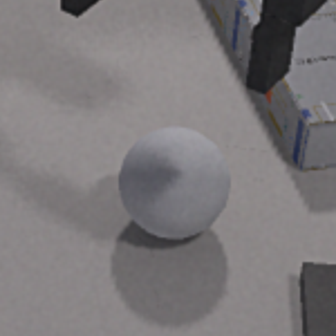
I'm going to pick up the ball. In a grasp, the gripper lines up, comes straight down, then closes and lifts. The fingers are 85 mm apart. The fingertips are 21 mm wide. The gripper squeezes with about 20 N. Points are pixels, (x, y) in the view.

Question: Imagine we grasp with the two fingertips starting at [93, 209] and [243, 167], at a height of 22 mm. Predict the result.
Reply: It's held firmly, and lifts cleanly.
